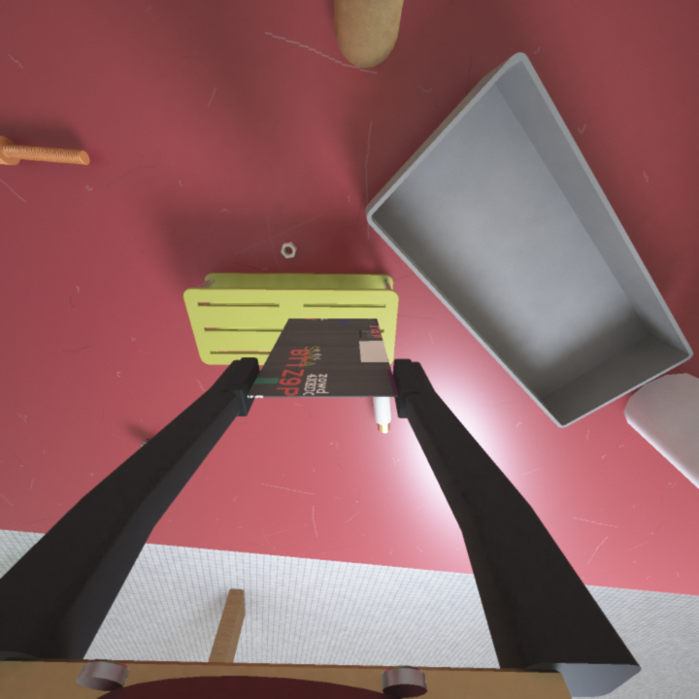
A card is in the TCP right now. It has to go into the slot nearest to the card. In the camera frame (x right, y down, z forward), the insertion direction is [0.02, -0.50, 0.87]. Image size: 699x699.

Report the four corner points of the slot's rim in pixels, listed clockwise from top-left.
[303, 303], [385, 304], [385, 307], [303, 306]
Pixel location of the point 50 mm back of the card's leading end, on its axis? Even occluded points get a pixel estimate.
[328, 353]
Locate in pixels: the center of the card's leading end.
[332, 318]
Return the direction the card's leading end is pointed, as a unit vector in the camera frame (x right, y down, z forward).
[-0.01, -0.41, 0.91]
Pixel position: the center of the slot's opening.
[344, 305]
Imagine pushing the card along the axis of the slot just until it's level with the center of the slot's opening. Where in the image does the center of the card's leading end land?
[334, 305]
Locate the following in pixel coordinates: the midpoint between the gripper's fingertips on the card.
[326, 370]
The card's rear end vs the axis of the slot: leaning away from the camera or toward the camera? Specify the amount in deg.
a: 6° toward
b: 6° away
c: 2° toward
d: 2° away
a
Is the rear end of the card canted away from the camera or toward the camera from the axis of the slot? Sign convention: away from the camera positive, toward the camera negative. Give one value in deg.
-6
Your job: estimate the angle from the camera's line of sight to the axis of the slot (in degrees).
22°
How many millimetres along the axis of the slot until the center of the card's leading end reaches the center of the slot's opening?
22 mm
